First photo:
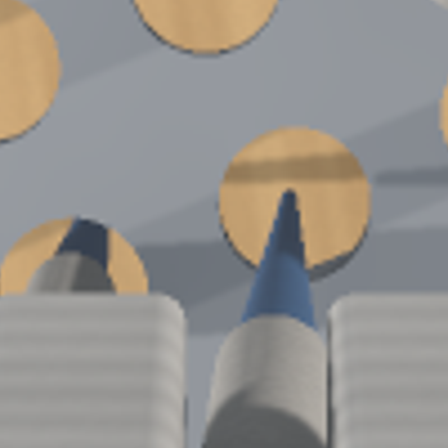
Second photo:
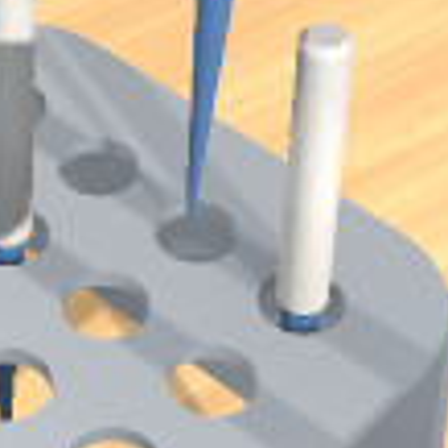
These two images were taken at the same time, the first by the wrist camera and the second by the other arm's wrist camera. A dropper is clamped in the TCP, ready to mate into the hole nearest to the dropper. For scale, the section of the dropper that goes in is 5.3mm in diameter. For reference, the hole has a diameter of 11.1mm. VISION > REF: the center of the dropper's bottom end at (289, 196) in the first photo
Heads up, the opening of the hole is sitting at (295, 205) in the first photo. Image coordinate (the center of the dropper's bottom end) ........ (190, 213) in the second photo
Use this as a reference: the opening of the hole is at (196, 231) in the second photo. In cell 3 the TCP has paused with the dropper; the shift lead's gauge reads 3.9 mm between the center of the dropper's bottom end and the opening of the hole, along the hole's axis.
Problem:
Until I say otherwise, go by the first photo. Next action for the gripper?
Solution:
It's lined up and straight, so slide it straight in.
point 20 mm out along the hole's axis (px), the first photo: (299, 270)
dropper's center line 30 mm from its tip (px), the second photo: (211, 28)
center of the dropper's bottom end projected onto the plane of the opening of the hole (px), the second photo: (188, 237)
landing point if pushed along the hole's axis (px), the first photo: (288, 185)
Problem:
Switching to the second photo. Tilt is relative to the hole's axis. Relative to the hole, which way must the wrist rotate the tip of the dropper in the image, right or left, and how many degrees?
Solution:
Right, 2.3 degrees
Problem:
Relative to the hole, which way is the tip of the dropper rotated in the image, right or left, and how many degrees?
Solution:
Left, 2.3 degrees
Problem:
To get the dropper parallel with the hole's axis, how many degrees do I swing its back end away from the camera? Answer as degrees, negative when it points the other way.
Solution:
0.9
